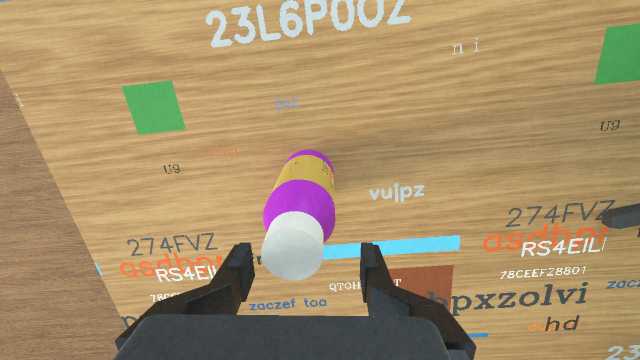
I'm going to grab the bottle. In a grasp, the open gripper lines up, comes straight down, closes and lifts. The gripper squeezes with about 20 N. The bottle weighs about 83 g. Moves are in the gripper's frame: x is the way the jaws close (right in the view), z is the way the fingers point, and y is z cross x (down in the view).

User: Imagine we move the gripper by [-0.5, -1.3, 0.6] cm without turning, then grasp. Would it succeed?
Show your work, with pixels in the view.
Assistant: Open fingertips: [242, 231] and [349, 231]
Their height above the table: 8.7 cm
Way in: clear.
The fingers overlap it by 2.0 cm from their tips.
Width at the pads: 2.8 cm
Once gripped, the pads press on it about 10° from head-on.
Weight: about 83 g
Center of mass: [303, 199], 0.0 cm horizontally from the middle of where it's gripped
The pads can hold that.
Answer: Yes.

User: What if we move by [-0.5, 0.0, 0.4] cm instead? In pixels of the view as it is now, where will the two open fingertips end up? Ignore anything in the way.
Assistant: [245, 254] and [348, 254]

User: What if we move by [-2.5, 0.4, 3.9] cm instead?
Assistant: [231, 228] and [315, 227]

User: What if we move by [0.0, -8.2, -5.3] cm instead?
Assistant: [160, 112] and [394, 108]

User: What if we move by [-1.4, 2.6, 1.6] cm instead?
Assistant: [241, 277] and [332, 278]

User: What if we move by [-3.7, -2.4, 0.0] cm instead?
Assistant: [173, 219] and [284, 219]

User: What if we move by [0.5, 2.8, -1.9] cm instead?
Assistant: [258, 330] and [371, 331]

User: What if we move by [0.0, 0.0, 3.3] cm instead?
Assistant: [266, 226] and [354, 226]

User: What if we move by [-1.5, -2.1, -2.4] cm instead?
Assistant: [196, 253] and [330, 253]
